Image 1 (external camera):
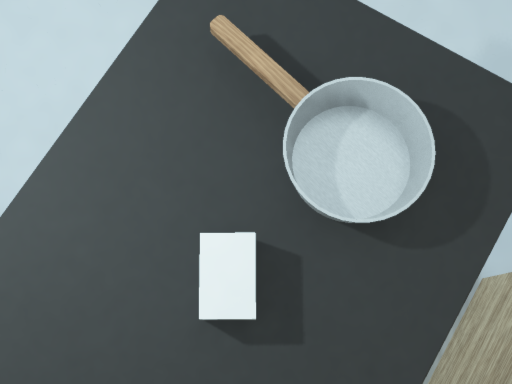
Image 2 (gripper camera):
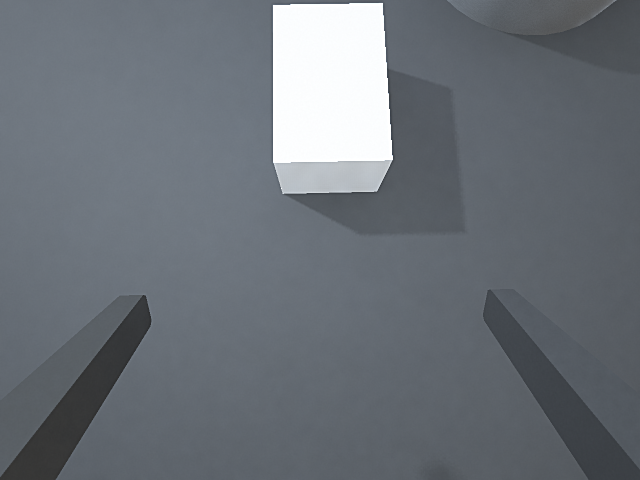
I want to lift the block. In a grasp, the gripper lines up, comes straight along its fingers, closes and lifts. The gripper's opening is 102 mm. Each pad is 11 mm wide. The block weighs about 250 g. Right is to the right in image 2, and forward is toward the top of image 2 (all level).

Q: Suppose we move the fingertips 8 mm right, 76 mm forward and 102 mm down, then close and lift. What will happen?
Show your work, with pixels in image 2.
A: Open fingertips: (246, 182) and (414, 179)
Their height above the table: 13 mm
Way in: clear.
The fingers overlap it by 14 mm from their tips.
Width at the pads: 59 mm
Once gripped, the pads press on it head-on.
Weight: about 250 g
Center of mass: (328, 105)
The pads can hold that.
Answer: It's held firmly, and lifts cleanly.

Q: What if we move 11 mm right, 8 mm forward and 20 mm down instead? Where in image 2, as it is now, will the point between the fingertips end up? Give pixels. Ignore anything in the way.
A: (348, 282)

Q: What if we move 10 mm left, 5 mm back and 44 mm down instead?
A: (293, 318)

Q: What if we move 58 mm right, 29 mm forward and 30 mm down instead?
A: (464, 232)

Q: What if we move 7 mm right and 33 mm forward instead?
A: (341, 201)

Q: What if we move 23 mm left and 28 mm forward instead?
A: (244, 215)

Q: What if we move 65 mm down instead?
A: (317, 307)

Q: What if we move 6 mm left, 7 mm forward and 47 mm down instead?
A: (303, 291)
